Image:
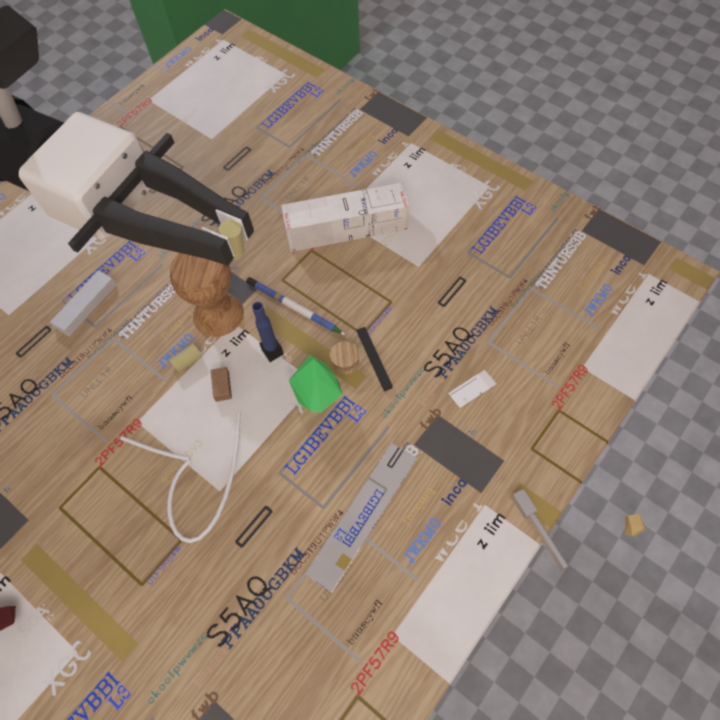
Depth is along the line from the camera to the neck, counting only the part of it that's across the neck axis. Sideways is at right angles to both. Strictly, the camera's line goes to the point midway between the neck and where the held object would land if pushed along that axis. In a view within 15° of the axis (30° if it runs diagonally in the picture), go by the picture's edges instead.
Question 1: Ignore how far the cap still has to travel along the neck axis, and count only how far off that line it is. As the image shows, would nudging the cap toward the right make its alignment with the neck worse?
No

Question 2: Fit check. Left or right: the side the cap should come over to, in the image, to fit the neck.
Right

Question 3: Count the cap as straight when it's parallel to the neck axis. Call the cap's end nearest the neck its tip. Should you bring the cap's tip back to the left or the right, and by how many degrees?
The right, 6°

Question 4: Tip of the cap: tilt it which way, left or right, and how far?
6° to the right

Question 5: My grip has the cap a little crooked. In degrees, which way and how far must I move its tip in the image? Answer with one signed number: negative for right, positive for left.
-6°
